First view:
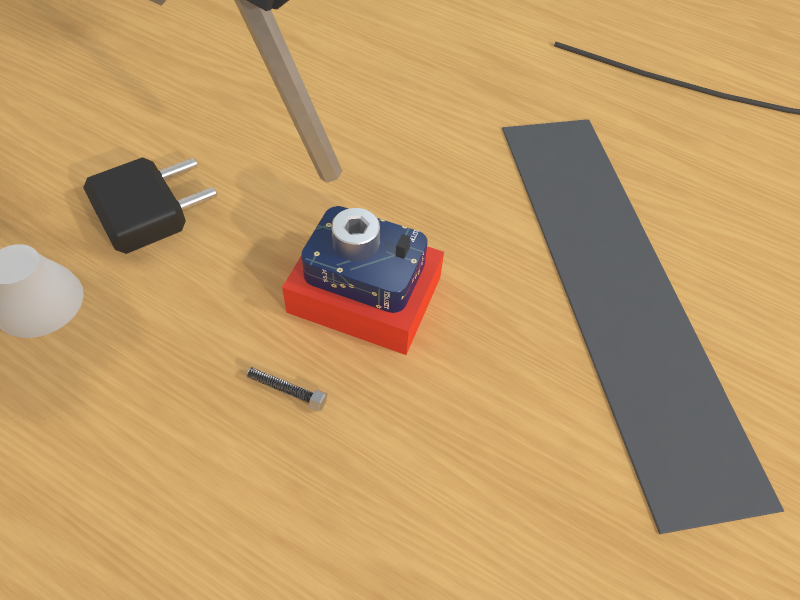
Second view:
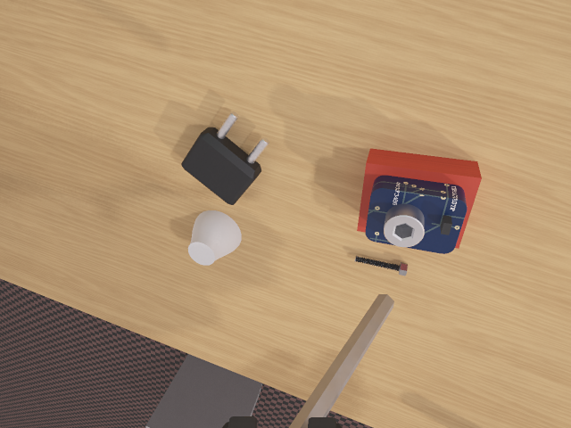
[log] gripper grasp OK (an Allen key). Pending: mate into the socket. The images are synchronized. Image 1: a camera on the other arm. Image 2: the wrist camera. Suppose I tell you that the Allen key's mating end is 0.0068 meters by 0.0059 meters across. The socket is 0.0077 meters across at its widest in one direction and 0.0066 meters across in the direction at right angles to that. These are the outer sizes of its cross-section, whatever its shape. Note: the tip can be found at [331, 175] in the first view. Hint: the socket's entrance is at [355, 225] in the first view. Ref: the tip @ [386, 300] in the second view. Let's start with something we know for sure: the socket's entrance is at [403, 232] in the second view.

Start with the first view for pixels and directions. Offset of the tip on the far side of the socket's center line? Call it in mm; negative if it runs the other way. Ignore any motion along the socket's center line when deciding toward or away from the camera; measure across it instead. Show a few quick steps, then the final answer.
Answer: The first view: tip at [331, 175], socket at [355, 225]
The second view: tip at [386, 300], socket at [403, 232]
Let g be the gap along the axis, d the offset away from the first view's camera, and s the offset to the right in the first view
s ≈ -6.8 mm
In the first view it looks 14.1 mm out along the axis: 0.65 g + 0.76 d + 0.02 s = 14.1
In the second view it looks 24.7 mm out along the axis: 0.57 g - 0.77 d - 0.27 s = 24.7
Solving: g = 30.4 mm, d = -7.2 mm
So: -7.2
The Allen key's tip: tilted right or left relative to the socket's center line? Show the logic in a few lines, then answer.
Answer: Tip at [331, 175]
50 mm back along its center line: [256, 13]
If it were straight, that would be at [322, 15]
The difference has a component of 67.5 px left
At about 4.44 px/mm, that's 67.5 / 4.44 = 15.2 mm
Its rear end leans asin(15.2 / 50) = 18° that way, so its tip points right
So: right
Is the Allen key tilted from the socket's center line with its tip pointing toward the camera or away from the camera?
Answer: toward
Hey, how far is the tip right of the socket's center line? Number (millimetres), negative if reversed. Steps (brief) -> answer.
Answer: Tip at [331, 175], socket at [355, 225]
Gap along the axis ≈ 30.2 mm
Pushed straight in, it lands at [335, 242]
Its miss has a component of 20.8 px left
Scale that way ≈ 3.08 px/mm
Offset = 20.8 / 3.08 = 6.8 mm
So: -6.8
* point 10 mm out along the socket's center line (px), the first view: [355, 204]
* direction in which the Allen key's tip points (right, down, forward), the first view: [0.27, 0.61, 0.75]
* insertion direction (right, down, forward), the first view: [-0.04, 0.57, 0.82]
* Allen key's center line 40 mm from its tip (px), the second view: [330, 386]
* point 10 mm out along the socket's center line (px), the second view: [402, 247]
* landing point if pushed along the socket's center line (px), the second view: [392, 249]
